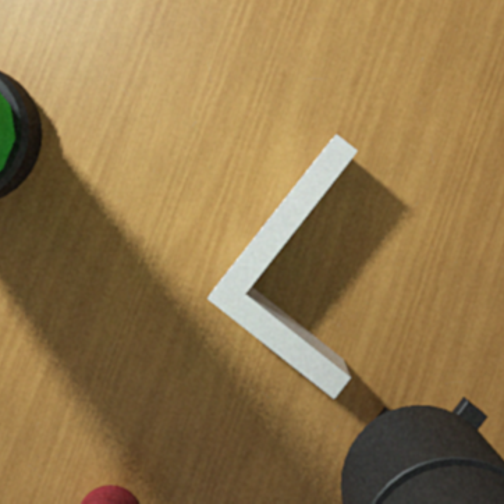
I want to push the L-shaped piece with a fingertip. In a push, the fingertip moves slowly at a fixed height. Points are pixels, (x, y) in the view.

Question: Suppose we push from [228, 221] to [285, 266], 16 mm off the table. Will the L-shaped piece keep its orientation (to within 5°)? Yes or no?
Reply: Yes
